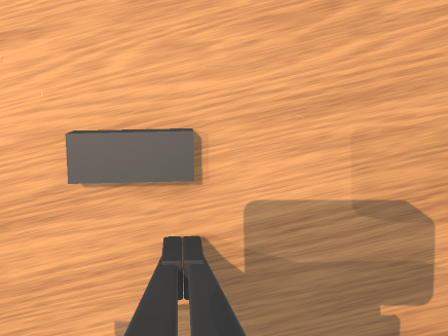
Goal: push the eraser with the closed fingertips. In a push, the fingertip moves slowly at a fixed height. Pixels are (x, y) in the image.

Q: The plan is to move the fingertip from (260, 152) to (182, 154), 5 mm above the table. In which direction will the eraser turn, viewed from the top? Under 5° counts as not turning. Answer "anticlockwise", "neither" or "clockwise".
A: neither

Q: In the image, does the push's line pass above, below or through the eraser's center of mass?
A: Through it

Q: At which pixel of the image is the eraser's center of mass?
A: (131, 155)

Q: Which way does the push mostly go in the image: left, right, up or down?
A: left
